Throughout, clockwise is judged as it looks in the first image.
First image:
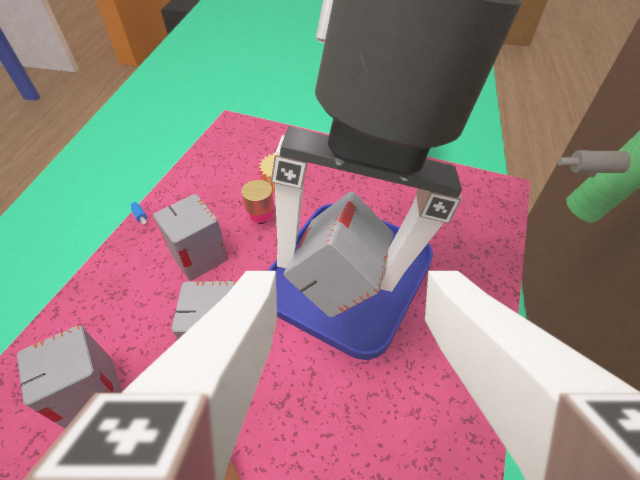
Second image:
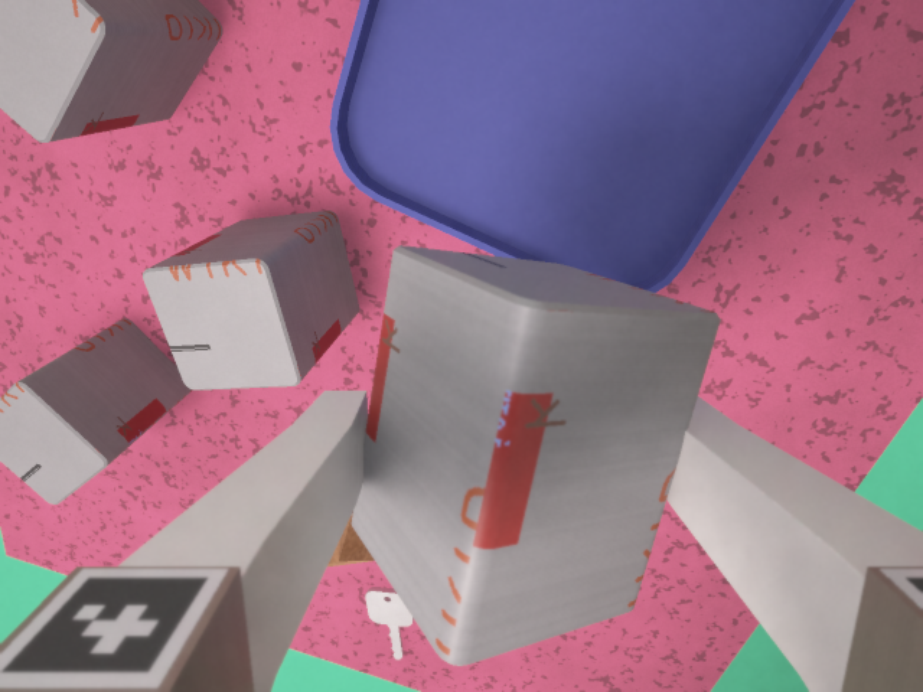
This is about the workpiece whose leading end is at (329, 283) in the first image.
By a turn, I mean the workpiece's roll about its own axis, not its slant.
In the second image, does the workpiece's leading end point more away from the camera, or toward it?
away
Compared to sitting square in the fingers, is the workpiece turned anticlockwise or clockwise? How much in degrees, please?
clockwise, 31°
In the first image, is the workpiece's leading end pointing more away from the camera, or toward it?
toward
